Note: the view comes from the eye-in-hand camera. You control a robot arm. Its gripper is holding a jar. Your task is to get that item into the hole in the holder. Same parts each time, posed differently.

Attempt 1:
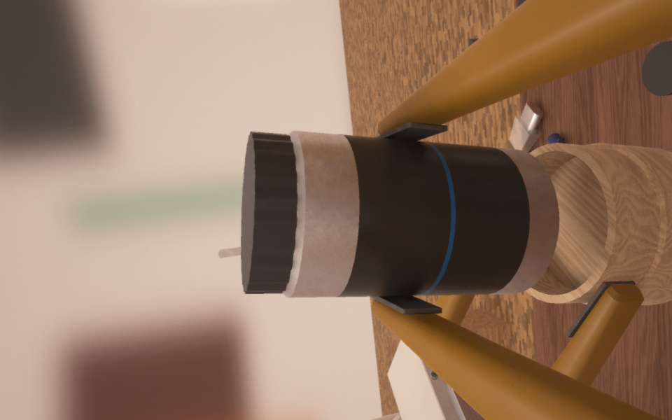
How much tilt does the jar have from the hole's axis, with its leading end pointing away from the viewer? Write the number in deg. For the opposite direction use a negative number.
0
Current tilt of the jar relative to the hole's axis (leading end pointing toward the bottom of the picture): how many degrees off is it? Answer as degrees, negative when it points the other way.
0
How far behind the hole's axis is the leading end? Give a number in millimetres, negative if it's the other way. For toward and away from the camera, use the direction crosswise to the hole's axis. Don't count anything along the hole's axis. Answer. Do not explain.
0.0
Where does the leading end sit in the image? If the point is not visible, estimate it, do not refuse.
(510, 221)

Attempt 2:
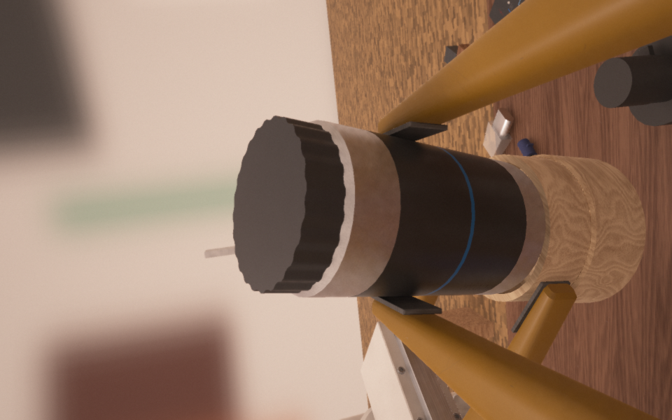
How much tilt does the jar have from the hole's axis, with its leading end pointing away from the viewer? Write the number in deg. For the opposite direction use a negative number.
15
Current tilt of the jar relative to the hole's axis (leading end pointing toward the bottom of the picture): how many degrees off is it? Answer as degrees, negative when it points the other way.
3
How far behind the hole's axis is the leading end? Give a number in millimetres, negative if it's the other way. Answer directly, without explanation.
-5.2
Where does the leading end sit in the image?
(486, 227)
